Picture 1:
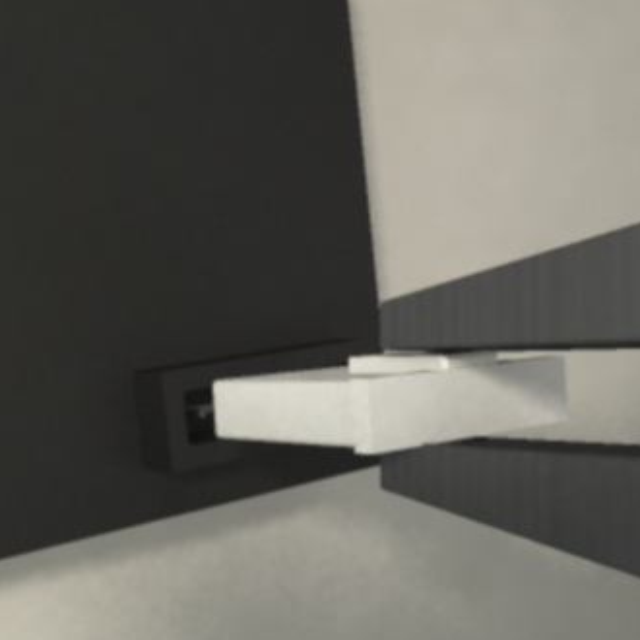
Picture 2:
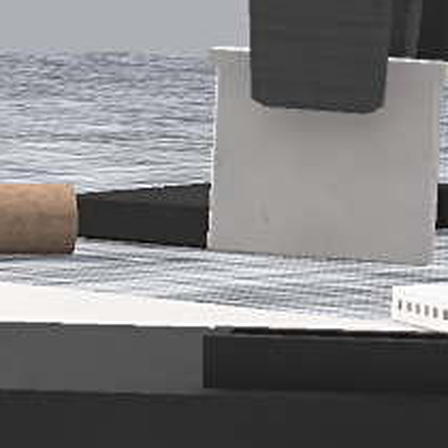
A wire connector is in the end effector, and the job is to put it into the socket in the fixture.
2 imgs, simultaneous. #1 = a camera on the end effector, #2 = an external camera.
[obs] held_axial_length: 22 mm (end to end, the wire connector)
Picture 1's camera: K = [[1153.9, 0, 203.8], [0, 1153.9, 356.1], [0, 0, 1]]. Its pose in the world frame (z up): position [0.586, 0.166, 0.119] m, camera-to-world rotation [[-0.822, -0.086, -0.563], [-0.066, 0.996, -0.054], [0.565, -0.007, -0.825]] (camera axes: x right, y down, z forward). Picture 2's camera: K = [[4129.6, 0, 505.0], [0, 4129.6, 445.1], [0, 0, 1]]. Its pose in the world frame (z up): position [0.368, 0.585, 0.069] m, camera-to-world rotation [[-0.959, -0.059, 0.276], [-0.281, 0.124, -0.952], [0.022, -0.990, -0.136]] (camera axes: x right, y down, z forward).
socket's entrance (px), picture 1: [278, 401]
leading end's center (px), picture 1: [307, 397]
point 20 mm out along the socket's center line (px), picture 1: [409, 406]
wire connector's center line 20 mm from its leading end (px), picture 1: [459, 400]
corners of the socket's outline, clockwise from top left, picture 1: [182, 391], [358, 360], [363, 409], [189, 446]
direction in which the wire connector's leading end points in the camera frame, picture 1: [-0.60, 0.01, 0.80]
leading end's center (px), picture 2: [320, 257]
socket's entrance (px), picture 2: [342, 334]
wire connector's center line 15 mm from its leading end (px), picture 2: [328, 118]
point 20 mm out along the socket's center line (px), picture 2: [345, 149]
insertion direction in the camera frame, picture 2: [-0.02, 0.99, 0.14]
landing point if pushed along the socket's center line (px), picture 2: [319, 332]
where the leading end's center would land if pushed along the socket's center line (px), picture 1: [258, 395]
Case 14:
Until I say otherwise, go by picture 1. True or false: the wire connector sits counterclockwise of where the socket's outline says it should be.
False.
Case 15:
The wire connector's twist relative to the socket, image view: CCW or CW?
CW
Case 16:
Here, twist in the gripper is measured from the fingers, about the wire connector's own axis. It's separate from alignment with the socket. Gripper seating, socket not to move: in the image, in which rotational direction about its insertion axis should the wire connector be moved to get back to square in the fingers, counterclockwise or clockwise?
Clockwise
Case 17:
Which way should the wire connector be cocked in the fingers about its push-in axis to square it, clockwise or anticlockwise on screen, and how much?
clockwise, 5°
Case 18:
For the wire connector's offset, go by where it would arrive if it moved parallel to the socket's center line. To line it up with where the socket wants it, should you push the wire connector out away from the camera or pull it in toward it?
Push out
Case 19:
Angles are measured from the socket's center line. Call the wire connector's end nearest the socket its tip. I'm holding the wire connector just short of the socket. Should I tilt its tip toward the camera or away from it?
Away from the camera.
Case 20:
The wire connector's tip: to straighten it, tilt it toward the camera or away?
Away, by 2°.
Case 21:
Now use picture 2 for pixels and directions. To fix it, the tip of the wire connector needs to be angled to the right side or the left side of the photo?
It needs to be angled to the right side.
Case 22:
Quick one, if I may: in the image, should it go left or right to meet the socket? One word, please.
right
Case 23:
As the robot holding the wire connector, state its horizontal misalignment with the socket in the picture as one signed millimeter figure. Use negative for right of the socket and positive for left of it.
+2.5 mm
